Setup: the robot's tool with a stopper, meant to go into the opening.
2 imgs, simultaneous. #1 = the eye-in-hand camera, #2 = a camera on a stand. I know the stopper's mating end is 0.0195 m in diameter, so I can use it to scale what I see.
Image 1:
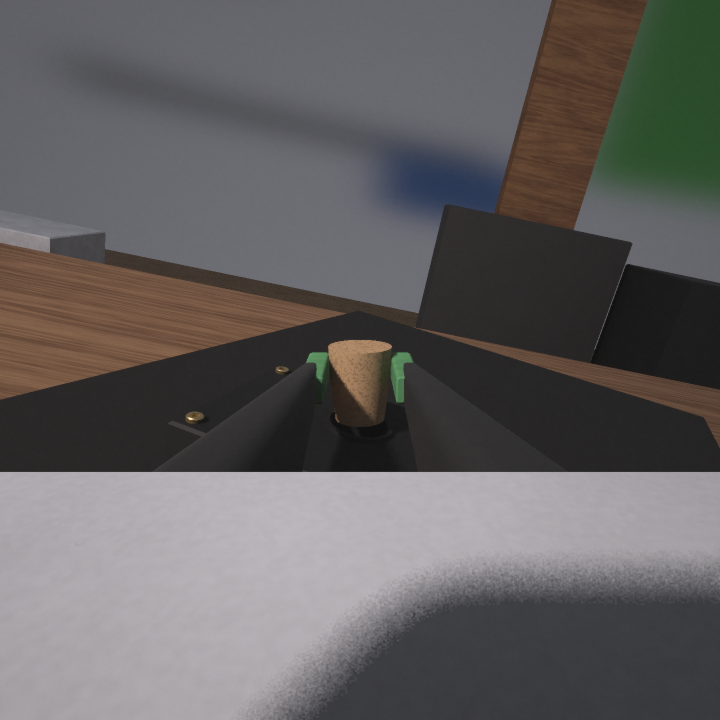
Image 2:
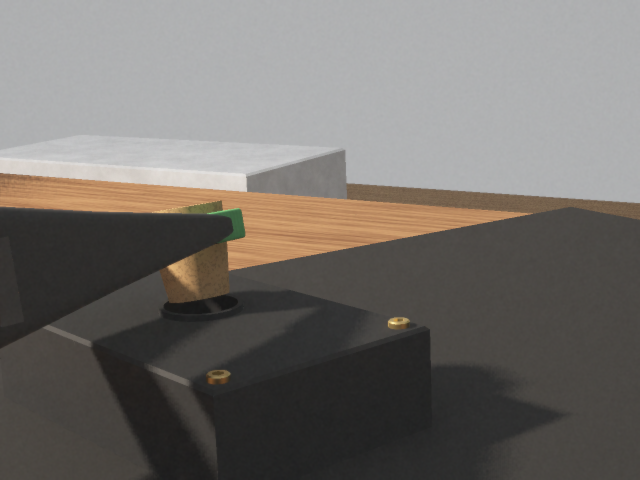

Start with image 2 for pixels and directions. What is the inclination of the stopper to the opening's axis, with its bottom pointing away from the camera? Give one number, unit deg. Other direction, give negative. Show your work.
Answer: If it were straight, the stopper would be seen about 75° from end-on
It's seen about 85° from end-on
Its rear end leans 85 - 75 = 10° away from the camera, so its bottom points toward the camera
Answer: -10
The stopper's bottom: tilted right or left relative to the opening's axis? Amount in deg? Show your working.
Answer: Bottom at (199, 297)
20 mm back along its center line: (186, 224)
If it were straight, that would be at (195, 224)
The difference has a component of 8.2 px left
At about 3.75 px/mm, that's 8.2 / 3.75 = 2.2 mm
Its rear end leans asin(2.2 / 20) = 6° that way, so its bottom points right
Answer: Right, 6 deg
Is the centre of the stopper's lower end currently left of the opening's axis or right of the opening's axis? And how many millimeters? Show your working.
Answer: Bottom at (199, 297), opening at (200, 303)
Gap along the axis ≈ 1.9 mm
Pushed straight in, it lands at (200, 303)
Its miss has a component of 0.7 px left
Scale that way ≈ 3.72 px/mm
Offset = 0.7 / 3.72 = 0.2 mm
Answer: Left, 0.2 mm
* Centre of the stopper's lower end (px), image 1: (359, 417)
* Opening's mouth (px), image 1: (359, 422)
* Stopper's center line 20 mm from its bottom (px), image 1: (359, 360)
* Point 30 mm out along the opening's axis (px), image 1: (377, 339)
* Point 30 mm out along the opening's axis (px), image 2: (193, 194)
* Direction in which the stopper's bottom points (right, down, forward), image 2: [0.17, 0.98, 0.05]
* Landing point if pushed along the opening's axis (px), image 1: (358, 422)
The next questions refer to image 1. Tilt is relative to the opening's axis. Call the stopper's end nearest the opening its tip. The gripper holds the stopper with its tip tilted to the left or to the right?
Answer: The tip is tilted to the right.
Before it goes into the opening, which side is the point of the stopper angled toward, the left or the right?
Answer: It's angled toward the right.
